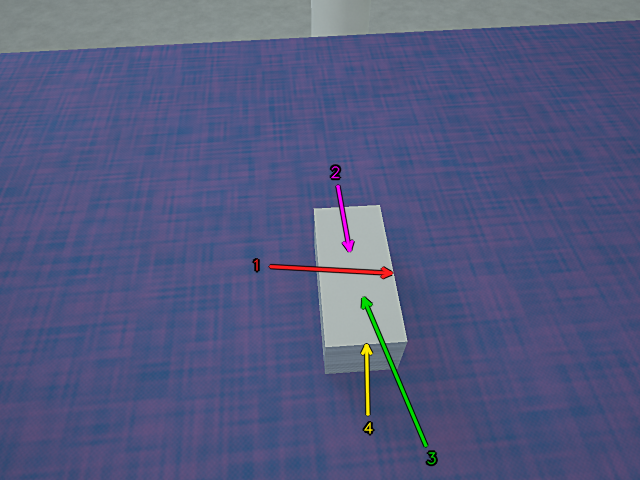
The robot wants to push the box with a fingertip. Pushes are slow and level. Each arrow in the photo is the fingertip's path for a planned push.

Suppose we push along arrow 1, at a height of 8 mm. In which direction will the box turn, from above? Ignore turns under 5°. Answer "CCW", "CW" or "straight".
CW
